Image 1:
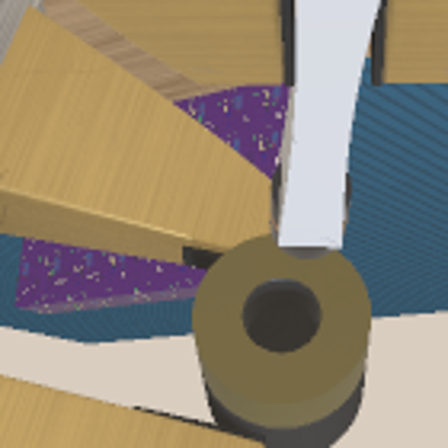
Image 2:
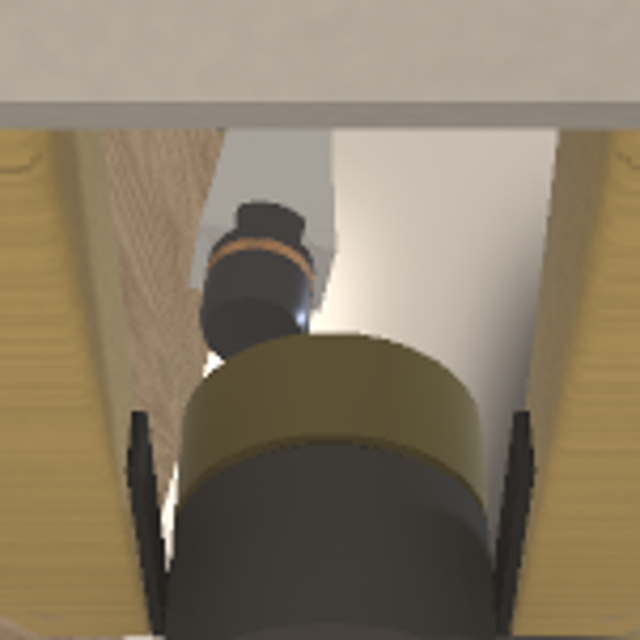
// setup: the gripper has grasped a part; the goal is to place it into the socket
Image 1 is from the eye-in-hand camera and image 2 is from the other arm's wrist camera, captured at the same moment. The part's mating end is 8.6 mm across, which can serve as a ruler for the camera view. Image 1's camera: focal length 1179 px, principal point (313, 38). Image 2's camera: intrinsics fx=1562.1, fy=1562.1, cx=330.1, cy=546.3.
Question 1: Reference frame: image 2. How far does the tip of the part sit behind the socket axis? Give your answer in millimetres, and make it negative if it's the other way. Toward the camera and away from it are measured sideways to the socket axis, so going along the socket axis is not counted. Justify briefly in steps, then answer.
Image 2: leading end at (252, 335), socket at (331, 438)
Image 1: leading end at (307, 227), socket at (281, 314)
Let g be the gap along the axis, d the offset away from image 2's camera, and s the offset to the right in image 2
s ≈ -6.0 mm
In image 2 it looks 7.9 mm out along the axis: 0.76 g - 0.65 d - 0.02 s = 7.9
In image 1 it looks 3.3 mm across the axis (right is positive): 0.97 d - 0.23 s = 3.3
Solving: g = 11.9 mm, d = 2.0 mm
Answer: 2.0
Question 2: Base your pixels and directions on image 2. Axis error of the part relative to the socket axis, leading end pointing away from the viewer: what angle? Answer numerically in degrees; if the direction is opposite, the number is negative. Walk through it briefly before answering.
Leading end at (252, 335)
20 mm back along its center line: (273, 175)
If it were straight, that would be at (260, 164)
The difference has a component of 9.7 px away from the viewer
At about 9.32 px/mm, that's 9.7 / 9.32 = 1.0 mm
Its rear end leans asin(1.0 / 20) = 3° that way, so its leading end points toward the viewer
Answer: -3
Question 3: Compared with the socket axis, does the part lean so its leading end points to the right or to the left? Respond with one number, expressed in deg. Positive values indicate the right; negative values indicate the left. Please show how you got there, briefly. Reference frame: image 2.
Leading end at (252, 335)
20 mm back along its center line: (273, 175)
If it were straight, that would be at (260, 164)
The difference has a component of 12.3 px to the right
At about 11.8 px/mm, that's 12.3 / 11.8 = 1.0 mm
Its rear end leans asin(1.0 / 20) = 3° that way, so its leading end points to the left
Answer: -3
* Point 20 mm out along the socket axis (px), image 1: (278, 241)
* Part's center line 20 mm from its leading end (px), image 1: (315, 148)
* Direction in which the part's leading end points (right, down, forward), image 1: [-0.05, 0.53, 0.85]
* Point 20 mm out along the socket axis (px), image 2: (332, 245)
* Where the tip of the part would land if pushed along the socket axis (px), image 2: (247, 453)
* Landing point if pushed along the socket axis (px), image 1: (307, 271)
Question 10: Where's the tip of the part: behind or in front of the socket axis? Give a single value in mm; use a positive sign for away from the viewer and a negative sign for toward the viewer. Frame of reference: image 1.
5.5
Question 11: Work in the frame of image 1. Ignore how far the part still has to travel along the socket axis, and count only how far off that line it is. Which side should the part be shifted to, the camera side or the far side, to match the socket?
The camera side, 5.5 mm.
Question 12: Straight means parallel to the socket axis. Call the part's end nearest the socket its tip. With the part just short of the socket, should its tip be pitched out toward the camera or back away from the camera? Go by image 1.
Out toward the camera
